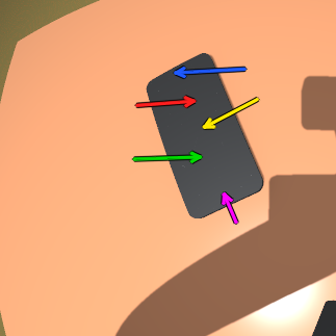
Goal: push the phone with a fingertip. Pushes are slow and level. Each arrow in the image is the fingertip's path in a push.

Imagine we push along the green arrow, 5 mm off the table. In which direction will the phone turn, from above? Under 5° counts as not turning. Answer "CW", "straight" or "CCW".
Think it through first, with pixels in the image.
The push goes from [134, 159] to [199, 157].
In the image, it goes mostly right.
The center of mass is at [198, 130].
The push's line passes below the center of mass.
Pushing right, below the center of mass, turns it counterclockwise.
Answer: CCW
